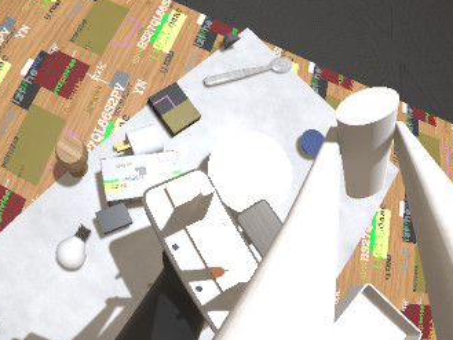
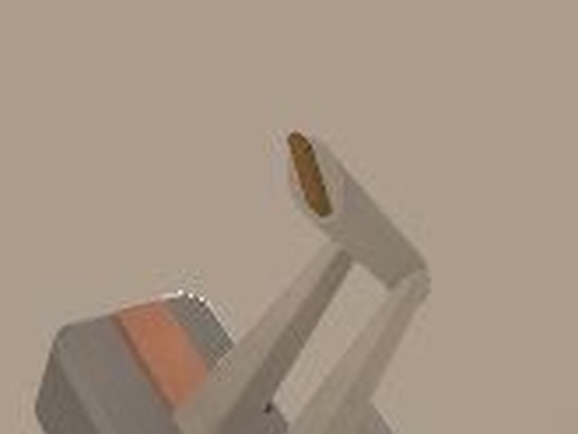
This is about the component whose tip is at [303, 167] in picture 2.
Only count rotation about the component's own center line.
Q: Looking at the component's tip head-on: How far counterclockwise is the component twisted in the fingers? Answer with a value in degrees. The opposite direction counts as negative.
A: -19.1
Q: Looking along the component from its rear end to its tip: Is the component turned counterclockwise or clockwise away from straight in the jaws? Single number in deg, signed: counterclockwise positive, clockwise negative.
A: +19.1
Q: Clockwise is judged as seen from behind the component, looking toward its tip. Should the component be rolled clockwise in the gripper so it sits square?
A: Yes
